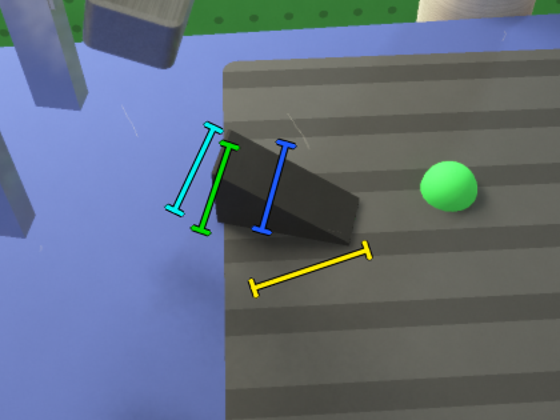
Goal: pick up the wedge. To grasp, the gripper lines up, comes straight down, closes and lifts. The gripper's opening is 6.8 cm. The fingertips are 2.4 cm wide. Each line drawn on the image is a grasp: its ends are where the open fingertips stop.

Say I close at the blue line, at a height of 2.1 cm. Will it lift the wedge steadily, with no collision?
Yes
